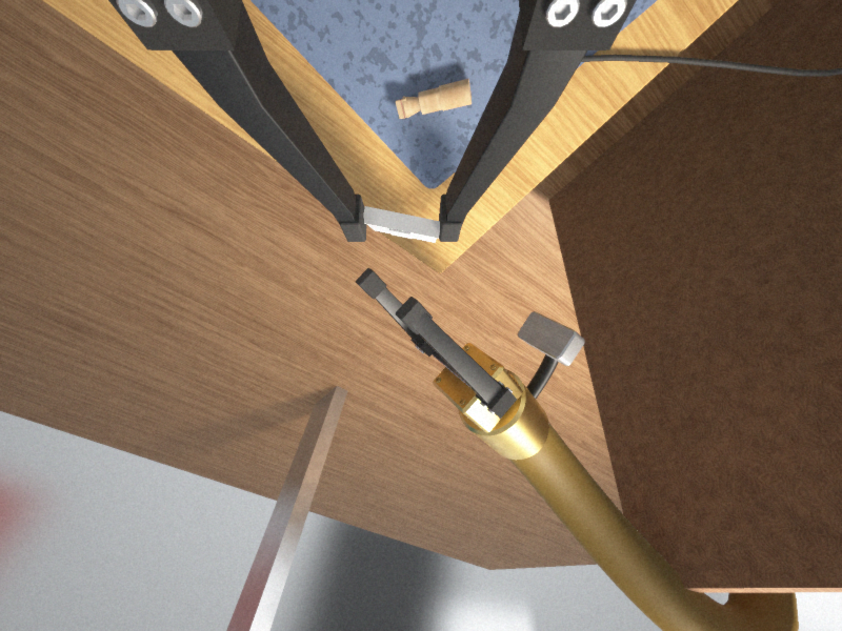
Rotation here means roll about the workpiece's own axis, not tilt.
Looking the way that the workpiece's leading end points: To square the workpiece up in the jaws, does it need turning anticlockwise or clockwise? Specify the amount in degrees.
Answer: 11 degrees anticlockwise
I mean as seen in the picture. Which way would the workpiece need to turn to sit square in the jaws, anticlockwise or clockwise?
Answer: anticlockwise
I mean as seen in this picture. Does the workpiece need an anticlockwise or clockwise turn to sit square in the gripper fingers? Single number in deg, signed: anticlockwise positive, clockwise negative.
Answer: 11
